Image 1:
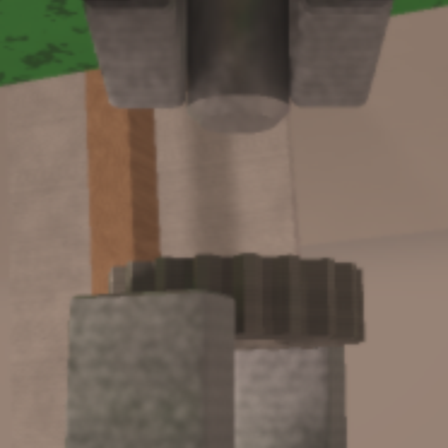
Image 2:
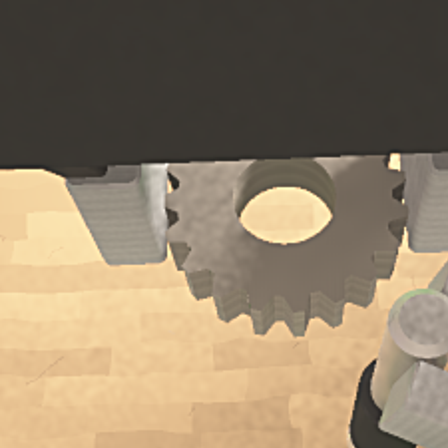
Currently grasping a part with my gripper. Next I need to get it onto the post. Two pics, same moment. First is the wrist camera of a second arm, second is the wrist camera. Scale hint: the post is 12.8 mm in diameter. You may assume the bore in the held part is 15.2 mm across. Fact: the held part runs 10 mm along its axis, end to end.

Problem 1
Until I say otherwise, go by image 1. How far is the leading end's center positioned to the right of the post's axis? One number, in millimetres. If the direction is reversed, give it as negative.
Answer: -0.6
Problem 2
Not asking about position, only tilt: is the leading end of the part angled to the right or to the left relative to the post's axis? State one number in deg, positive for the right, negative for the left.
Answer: 0
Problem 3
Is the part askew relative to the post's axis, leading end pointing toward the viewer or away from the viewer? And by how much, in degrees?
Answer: 0 degrees
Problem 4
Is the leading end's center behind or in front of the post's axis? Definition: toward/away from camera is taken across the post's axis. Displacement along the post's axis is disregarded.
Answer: Behind
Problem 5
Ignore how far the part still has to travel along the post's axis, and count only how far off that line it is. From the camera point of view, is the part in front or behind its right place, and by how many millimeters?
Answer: Behind, 25.5 mm
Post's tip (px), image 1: (238, 123)
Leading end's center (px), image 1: (235, 272)
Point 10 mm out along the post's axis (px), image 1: (239, 203)
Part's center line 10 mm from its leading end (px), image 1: (235, 342)
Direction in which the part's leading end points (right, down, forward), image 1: [-0.01, -0.98, 0.20]
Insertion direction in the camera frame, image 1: [-0.01, -0.98, 0.20]
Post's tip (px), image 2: (426, 319)
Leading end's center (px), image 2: (286, 228)
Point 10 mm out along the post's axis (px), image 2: (435, 296)
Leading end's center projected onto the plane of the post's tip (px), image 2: (287, 268)
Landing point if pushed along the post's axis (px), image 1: (234, 172)
